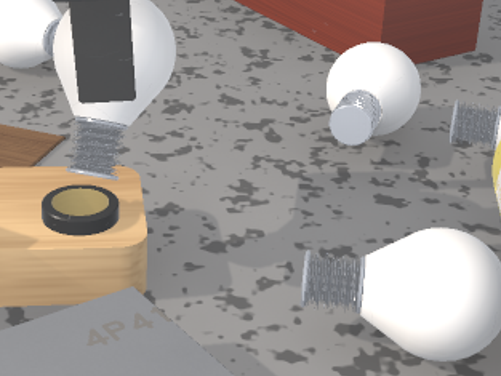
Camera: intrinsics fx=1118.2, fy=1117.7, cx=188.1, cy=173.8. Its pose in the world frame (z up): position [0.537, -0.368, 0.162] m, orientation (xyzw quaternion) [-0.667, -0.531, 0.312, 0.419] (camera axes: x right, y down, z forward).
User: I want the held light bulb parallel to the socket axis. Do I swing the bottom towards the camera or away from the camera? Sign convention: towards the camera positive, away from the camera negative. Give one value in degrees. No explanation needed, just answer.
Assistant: -27

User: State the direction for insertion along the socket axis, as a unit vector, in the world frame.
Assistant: [0.00, 0.00, -1.00]

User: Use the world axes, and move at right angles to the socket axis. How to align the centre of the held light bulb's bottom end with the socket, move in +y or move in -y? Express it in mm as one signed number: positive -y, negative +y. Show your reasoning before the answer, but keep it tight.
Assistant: Move right ≈ -3.7 mm, along [0.15, 0.99, 0.00]
Move away from the camera ≈ -0.1 mm, along [-0.99, 0.15, 0.00]
y: -3.7 × 0.99 + -0.1 × 0.15 = -3.7 mm
Answer: 3.7

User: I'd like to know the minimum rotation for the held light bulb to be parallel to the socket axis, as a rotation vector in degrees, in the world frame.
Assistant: [15, 25, 0]

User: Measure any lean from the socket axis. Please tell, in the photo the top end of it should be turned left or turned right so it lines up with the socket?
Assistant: left

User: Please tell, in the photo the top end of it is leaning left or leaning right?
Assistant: right

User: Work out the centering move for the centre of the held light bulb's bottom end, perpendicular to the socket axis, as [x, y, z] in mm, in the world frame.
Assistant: [-0.5, -3.6, 0.0]

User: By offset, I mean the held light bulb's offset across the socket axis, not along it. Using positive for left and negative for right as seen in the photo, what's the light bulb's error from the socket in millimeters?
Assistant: -3.7 mm

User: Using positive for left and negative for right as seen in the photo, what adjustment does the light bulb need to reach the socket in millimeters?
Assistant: +3.7 mm
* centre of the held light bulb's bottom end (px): (91, 176)
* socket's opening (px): (80, 201)
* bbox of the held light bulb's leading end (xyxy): [66, 171, 116, 180]
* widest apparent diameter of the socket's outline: 57 px
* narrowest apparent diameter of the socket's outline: 27 px
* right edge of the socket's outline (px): (109, 201)
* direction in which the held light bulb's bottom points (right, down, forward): [-0.18, 0.98, -0.02]
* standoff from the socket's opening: 8.8 mm
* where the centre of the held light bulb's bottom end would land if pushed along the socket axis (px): (92, 201)
